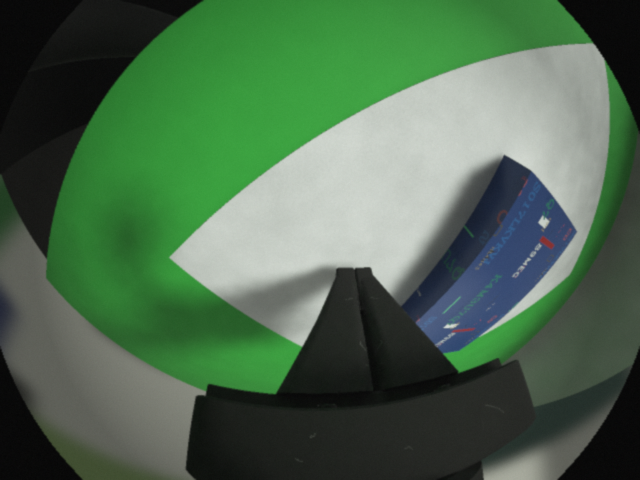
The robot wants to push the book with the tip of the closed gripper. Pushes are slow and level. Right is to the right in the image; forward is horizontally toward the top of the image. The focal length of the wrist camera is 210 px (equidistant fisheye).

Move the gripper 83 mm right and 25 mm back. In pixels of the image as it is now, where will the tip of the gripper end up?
[460, 290]

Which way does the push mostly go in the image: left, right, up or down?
right

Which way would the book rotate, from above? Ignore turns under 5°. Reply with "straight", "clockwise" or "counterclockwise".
straight
